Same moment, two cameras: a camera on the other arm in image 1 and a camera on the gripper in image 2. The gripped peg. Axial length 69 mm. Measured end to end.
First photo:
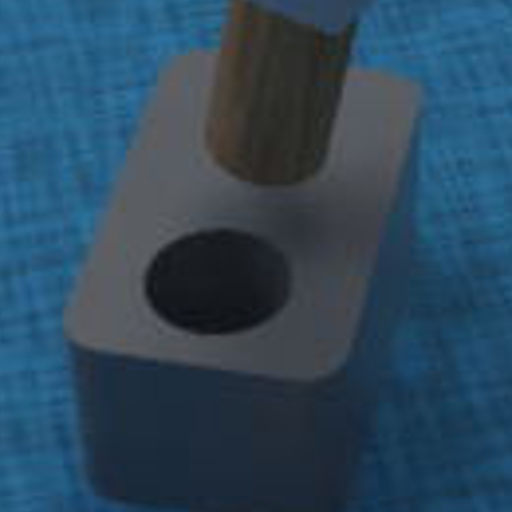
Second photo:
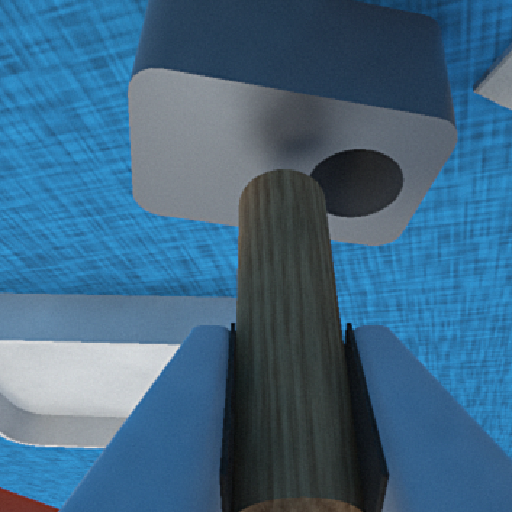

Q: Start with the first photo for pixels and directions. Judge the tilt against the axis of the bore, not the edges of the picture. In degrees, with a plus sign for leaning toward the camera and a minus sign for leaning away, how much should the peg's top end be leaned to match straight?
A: -4°
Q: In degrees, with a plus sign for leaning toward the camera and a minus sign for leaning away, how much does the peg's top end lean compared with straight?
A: +4°
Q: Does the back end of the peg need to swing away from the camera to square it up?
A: Yes
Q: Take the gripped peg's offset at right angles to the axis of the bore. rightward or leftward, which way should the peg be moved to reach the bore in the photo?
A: leftward
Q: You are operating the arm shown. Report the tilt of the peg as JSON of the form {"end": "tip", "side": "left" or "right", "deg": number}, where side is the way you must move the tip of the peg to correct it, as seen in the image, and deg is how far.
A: {"end": "tip", "side": "right", "deg": 10}
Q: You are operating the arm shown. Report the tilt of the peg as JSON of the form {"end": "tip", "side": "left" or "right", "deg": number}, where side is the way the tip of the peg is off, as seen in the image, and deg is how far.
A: {"end": "tip", "side": "left", "deg": 10}
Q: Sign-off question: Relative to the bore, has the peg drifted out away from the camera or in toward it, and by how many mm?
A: Out away from the camera, 15.2 mm
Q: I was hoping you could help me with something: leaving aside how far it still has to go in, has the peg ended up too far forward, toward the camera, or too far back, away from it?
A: back
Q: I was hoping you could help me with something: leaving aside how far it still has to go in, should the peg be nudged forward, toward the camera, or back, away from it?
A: forward
